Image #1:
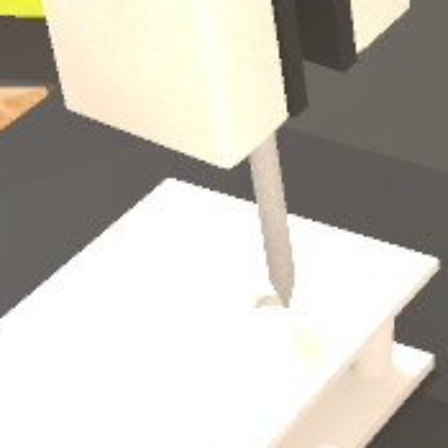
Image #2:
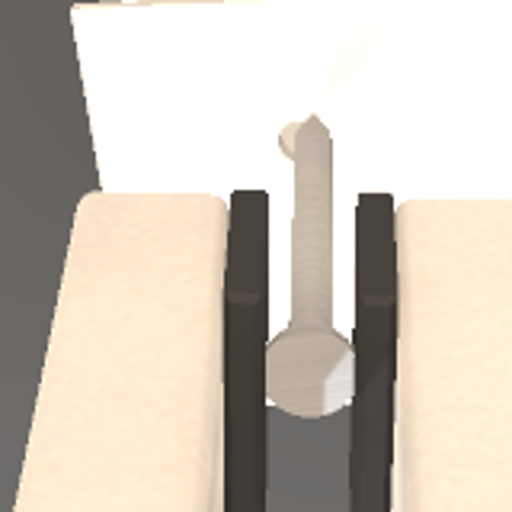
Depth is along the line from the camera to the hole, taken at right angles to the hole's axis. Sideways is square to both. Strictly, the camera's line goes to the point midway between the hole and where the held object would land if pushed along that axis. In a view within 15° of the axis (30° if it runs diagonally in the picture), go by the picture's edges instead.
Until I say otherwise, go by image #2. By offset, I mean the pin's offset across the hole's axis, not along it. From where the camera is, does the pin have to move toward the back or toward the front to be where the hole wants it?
back
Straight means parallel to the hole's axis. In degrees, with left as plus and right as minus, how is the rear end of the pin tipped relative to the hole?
-10°
